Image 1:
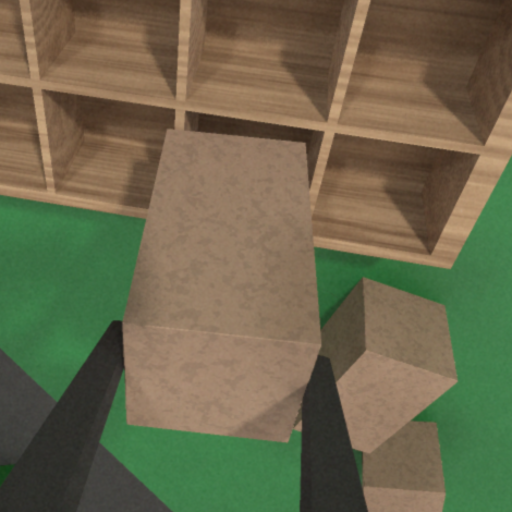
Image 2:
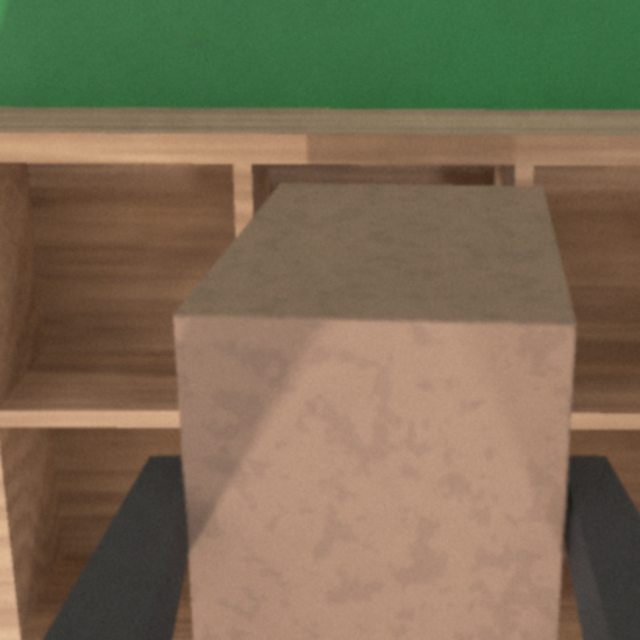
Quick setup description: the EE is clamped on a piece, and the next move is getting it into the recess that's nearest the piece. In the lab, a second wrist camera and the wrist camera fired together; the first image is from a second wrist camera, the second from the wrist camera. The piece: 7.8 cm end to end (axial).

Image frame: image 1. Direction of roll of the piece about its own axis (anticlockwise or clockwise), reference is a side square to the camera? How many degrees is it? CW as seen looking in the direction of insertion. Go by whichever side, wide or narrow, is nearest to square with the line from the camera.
2 degrees clockwise

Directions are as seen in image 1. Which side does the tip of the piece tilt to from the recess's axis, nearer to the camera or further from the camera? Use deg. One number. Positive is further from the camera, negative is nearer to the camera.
1

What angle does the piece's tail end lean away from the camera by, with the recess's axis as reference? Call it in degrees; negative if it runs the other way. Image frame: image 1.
-1

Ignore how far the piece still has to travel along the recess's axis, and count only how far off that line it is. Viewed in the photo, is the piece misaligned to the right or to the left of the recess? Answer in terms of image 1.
Left

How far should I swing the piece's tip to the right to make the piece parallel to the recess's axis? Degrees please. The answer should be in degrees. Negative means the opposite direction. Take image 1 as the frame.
5

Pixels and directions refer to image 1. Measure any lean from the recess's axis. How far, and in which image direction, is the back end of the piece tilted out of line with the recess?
5° to the right
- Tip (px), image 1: [229, 189]
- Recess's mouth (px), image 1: [245, 176]
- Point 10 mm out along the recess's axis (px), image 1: [242, 194]
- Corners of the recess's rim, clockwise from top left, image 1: [185, 110], [324, 131], [298, 233], [179, 214]
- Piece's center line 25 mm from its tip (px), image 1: [225, 240]
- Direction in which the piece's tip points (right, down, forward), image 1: [0.09, -0.68, 0.73]
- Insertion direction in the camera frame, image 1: [0.17, -0.68, 0.71]
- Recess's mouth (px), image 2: [382, 292]
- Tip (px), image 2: [409, 310]
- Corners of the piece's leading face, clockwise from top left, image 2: [280, 182], [542, 186], [531, 431], [287, 424]
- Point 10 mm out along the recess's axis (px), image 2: [383, 307]
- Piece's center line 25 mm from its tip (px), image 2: [400, 356]
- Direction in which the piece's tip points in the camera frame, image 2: [0.08, -0.36, 0.93]
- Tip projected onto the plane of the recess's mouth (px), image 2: [408, 296]
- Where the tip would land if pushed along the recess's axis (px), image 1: [232, 172]
